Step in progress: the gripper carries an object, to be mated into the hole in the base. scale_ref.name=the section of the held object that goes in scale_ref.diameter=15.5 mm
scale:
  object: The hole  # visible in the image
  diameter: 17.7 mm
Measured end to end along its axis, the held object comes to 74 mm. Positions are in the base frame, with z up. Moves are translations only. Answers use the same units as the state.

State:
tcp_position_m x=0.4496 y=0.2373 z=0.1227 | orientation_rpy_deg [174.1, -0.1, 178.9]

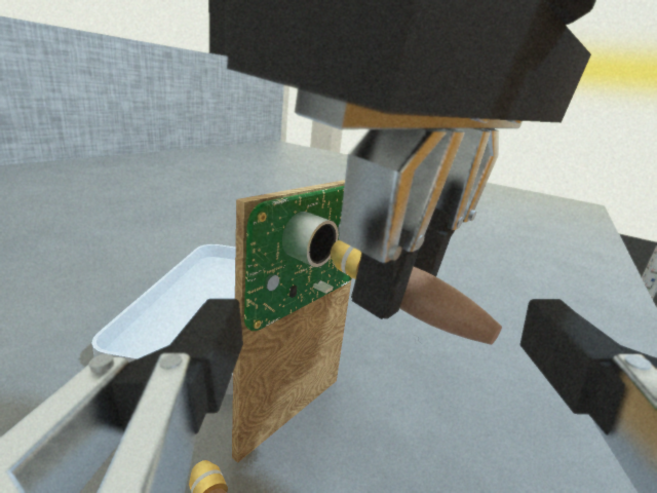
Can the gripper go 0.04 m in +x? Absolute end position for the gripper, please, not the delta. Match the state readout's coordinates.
x=0.4896 y=0.2373 z=0.1227
